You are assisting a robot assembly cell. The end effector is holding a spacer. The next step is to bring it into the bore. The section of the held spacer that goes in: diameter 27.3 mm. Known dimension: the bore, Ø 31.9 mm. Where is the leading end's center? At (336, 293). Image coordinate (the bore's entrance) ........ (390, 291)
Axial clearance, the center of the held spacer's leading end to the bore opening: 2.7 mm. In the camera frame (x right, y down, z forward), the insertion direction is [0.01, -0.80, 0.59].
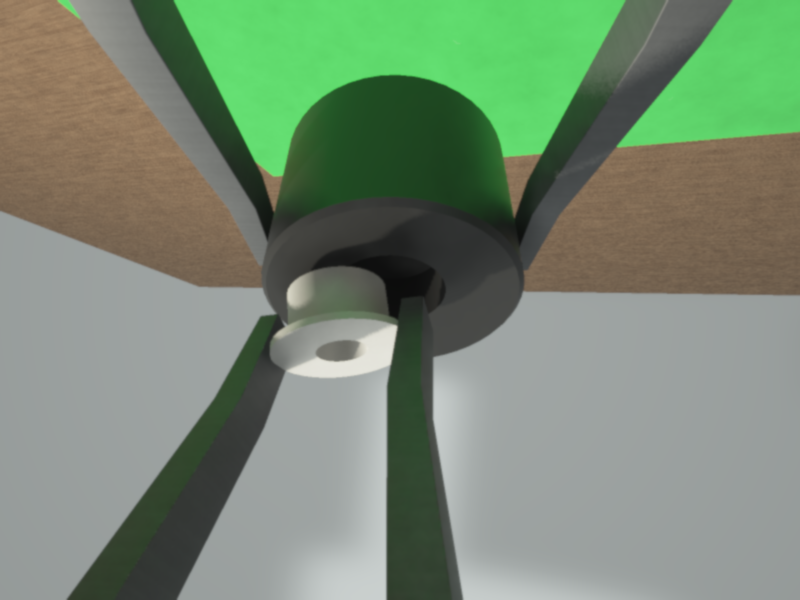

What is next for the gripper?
Tilt the spacer's rear end 9° to the left and 6° nearer to the camera, pivoting on its leading end. Shift the spacer 15.3 mm to the right. Then guide it straight in.
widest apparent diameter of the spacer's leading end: 98 px
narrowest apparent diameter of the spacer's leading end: 49 px
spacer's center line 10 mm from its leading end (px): (339, 325)
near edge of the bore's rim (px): (395, 255)
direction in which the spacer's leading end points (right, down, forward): [-0.13, -0.87, 0.48]
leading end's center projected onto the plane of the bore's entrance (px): (337, 285)
